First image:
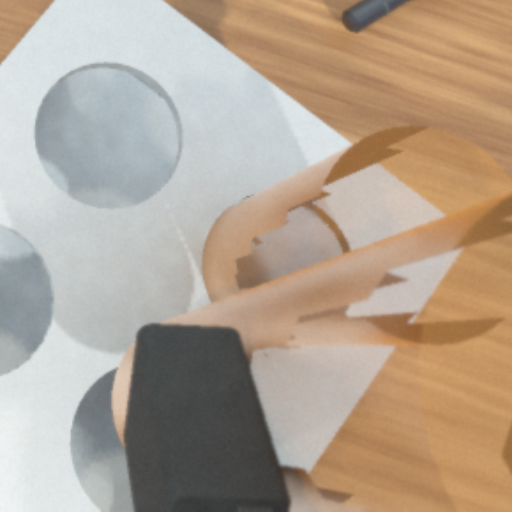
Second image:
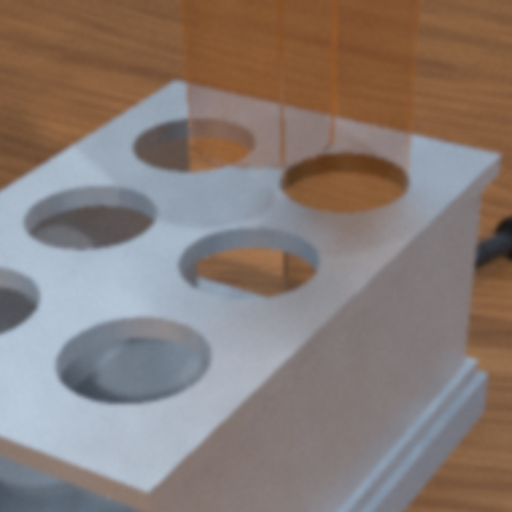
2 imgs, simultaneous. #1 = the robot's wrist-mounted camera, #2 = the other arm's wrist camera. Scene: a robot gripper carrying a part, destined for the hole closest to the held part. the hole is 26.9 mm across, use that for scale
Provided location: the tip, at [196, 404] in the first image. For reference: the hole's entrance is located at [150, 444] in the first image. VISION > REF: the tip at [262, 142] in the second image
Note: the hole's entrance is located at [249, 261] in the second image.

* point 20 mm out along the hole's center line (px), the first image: [173, 455]
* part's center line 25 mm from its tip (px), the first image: [239, 404]
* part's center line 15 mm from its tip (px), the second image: [260, 55]
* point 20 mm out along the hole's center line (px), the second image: [244, 158]
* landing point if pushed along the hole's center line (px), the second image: [265, 241]
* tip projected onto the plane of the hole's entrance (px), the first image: [172, 399]
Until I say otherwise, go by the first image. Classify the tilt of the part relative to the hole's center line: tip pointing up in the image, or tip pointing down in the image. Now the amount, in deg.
3 degrees down
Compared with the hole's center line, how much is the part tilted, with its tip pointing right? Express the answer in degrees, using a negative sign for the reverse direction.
-1
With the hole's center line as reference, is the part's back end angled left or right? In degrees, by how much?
1 degree right
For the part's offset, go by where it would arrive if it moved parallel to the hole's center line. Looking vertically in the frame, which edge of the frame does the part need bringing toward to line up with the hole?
The bottom edge
